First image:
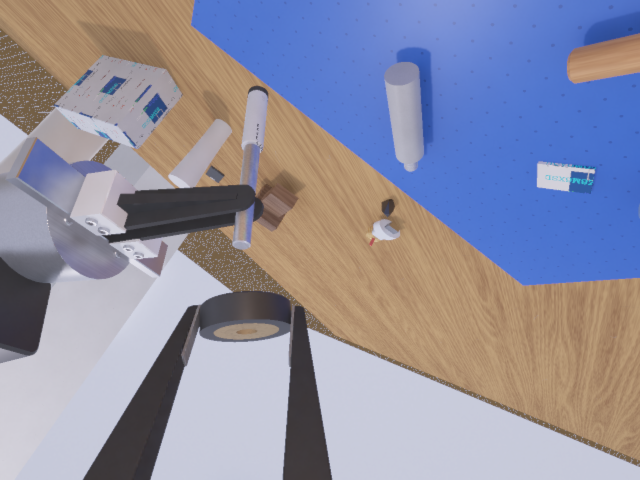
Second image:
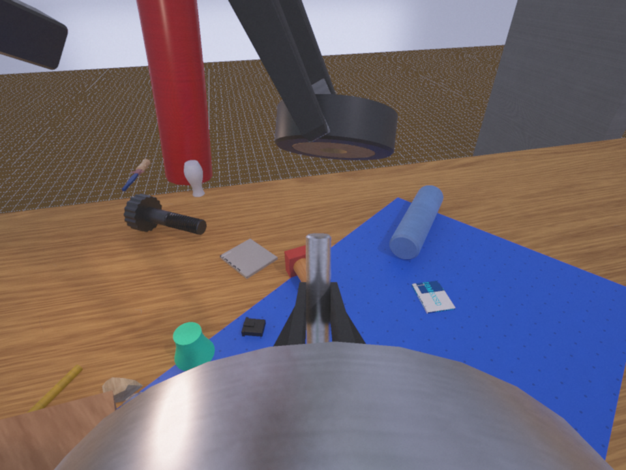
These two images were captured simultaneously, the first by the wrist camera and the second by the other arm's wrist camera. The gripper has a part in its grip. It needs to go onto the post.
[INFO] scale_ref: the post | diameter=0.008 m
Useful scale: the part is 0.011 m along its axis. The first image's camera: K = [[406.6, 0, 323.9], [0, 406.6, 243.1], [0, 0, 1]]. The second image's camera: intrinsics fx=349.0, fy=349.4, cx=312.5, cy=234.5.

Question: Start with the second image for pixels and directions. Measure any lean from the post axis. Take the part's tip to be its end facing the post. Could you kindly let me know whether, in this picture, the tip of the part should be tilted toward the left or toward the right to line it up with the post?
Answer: The tip should be tilted toward the right.
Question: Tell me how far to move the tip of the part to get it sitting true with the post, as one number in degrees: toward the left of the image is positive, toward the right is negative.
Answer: -5.1°
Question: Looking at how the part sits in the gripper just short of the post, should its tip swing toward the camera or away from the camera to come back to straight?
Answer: Its tip should swing 4.9° away from the camera.
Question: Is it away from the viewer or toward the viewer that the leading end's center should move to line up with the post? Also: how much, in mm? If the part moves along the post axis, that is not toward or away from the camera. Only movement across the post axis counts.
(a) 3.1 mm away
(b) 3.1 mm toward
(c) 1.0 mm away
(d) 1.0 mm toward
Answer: b
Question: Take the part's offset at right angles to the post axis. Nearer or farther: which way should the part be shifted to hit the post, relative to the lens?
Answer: Nearer
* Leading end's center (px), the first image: (246, 304)
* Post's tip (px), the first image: (241, 245)
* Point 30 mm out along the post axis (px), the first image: (234, 311)
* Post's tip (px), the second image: (318, 234)
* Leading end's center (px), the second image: (333, 150)
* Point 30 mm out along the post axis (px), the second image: (318, 136)
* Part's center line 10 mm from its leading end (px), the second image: (336, 118)
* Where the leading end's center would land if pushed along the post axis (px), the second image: (332, 233)
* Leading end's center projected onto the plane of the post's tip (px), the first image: (251, 249)
